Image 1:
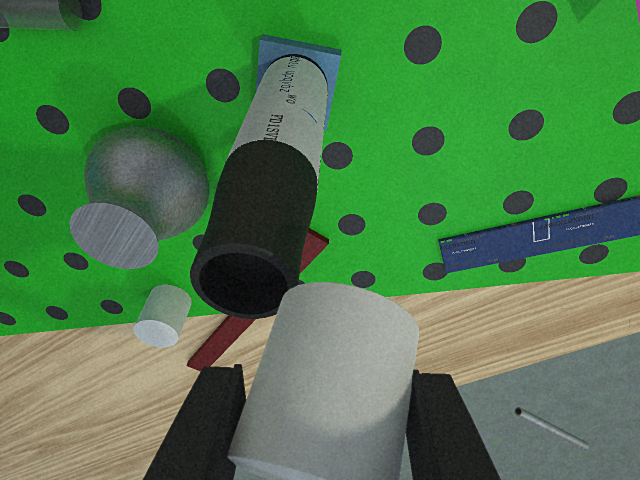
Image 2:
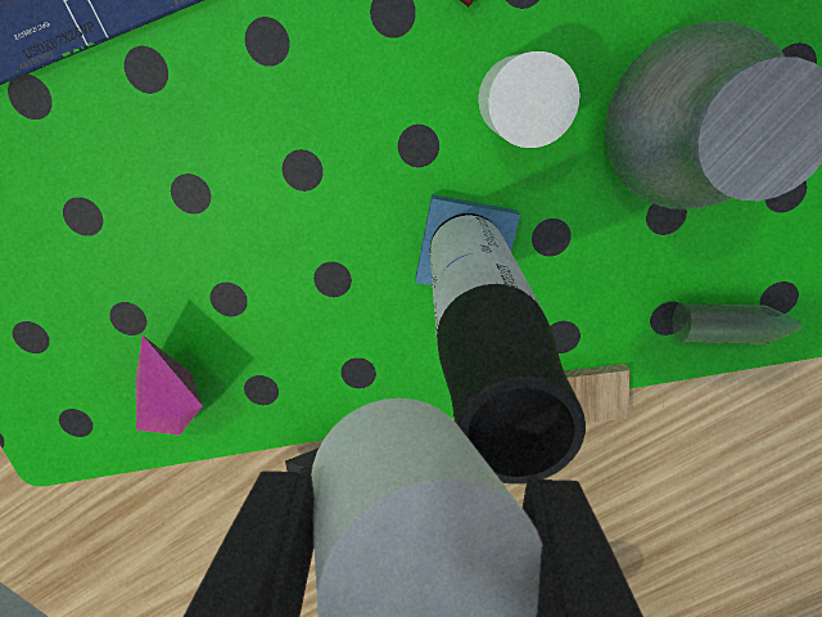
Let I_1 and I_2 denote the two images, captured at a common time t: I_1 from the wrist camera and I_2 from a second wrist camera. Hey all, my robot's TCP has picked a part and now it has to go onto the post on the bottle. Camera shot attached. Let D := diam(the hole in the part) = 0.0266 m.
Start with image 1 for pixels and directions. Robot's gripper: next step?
Swing the part's tail end 9.9° to the right and 15.3° nearer to the camera, pivoting on its leading end. Shift the part 2.42 cm to the left and 0.51 cm further from the camera. Then slide it straight on.
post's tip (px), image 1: [243, 285]
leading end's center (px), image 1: [348, 319]
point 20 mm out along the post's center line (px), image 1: [224, 358]
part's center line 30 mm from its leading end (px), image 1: [310, 474]
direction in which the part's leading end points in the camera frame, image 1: [0.25, -0.79, 0.56]
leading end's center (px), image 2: [393, 475]
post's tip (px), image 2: [521, 434]
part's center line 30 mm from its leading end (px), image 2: [433, 582]
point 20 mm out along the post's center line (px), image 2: [542, 508]
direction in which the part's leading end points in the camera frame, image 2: [-0.20, -0.16, 0.97]
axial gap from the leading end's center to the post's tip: 1.03 cm
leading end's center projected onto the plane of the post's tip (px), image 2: [395, 441]
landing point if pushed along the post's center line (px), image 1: [348, 284]
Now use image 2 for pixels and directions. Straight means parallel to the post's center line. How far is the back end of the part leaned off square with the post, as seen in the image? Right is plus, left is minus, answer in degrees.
13.6°
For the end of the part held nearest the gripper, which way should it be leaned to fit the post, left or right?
left
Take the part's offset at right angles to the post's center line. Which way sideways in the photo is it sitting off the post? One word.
left
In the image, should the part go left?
No
